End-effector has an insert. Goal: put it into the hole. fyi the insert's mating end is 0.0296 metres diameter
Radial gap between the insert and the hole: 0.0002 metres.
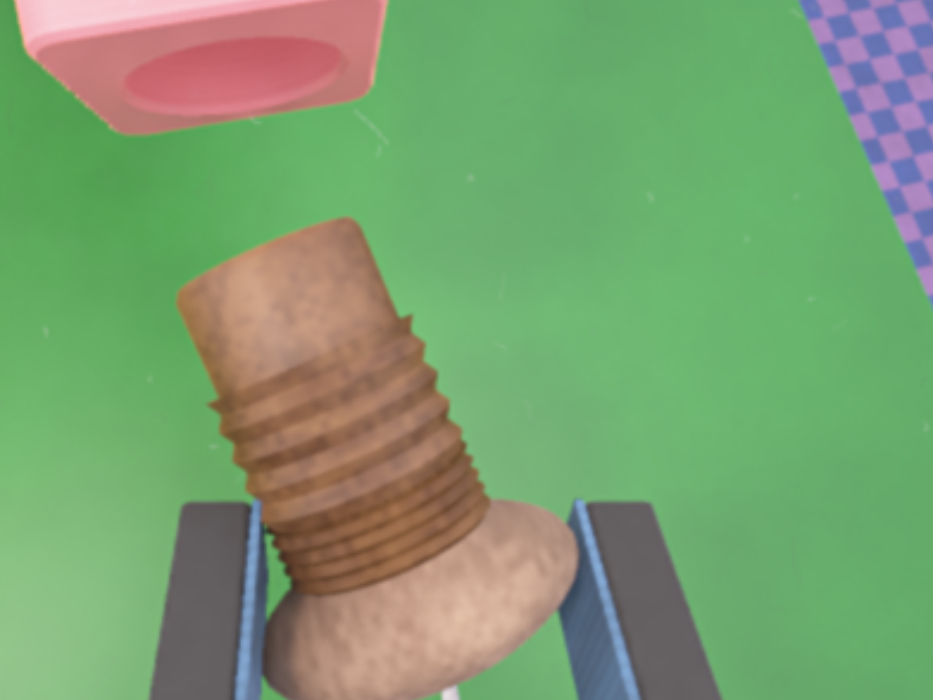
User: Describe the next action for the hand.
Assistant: Tilt the insert's rear end 14° left, pivoting on its tip. Move the insert 0.0042 m toward the camera. Then slide it straight in.

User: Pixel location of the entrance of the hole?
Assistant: (235, 80)

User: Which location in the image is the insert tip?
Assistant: (265, 257)

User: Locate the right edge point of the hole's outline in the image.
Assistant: (341, 65)

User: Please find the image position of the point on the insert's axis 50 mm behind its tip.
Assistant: (397, 558)

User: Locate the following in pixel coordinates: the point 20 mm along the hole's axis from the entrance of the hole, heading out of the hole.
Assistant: (260, 226)

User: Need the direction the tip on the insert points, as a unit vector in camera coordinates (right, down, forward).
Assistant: [-0.40, -0.91, -0.11]

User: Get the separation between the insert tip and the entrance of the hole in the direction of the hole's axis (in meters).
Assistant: 0.0241 m

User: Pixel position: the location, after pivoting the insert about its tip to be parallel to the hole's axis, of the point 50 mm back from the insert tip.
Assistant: (320, 579)

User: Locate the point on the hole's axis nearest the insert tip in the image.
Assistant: (265, 254)

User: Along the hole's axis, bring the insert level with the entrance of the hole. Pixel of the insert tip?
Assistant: (236, 89)
